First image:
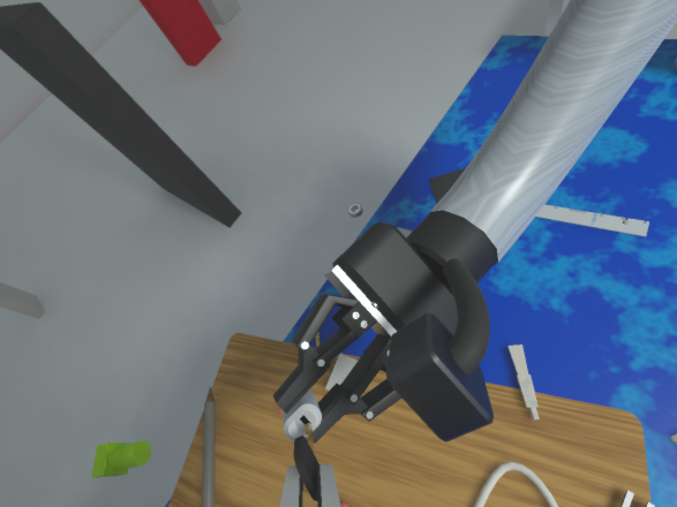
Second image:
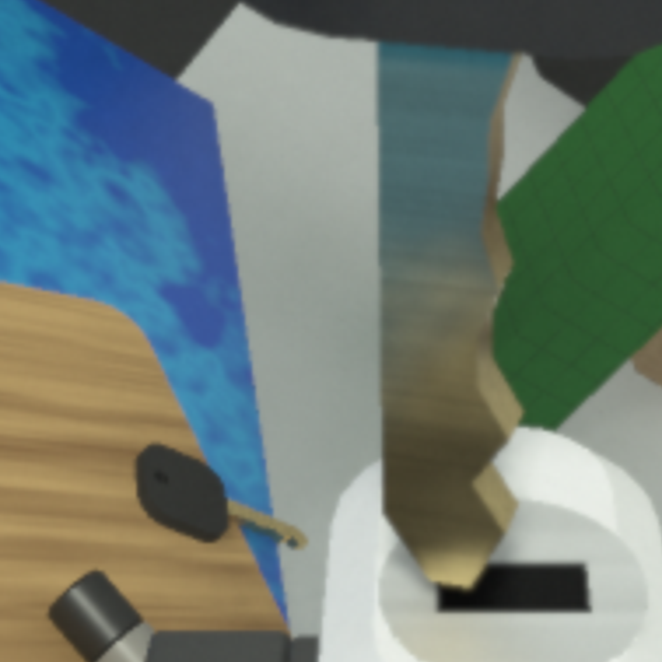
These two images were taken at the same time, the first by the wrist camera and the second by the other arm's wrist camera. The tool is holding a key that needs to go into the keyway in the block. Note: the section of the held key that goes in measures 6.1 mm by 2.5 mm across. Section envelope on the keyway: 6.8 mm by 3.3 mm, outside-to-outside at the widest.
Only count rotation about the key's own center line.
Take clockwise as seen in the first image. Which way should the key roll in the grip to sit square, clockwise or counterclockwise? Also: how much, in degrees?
26° clockwise

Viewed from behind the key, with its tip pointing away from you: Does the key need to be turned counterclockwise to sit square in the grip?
No
